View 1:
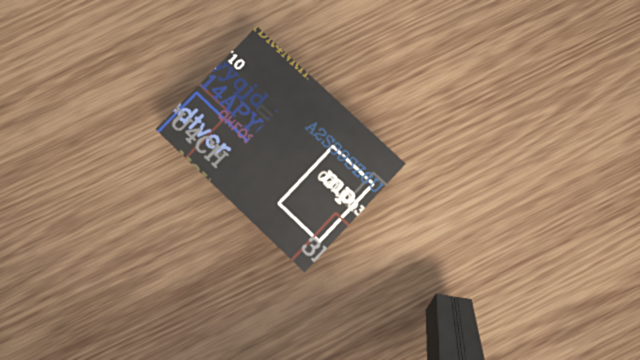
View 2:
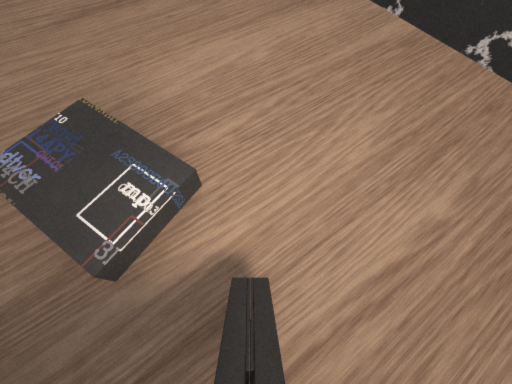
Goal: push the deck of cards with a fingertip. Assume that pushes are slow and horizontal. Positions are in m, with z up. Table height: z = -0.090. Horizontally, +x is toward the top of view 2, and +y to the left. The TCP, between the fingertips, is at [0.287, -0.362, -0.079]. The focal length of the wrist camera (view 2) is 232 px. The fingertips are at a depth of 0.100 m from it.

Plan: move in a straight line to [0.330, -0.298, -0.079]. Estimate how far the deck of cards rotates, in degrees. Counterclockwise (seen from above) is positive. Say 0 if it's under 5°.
0
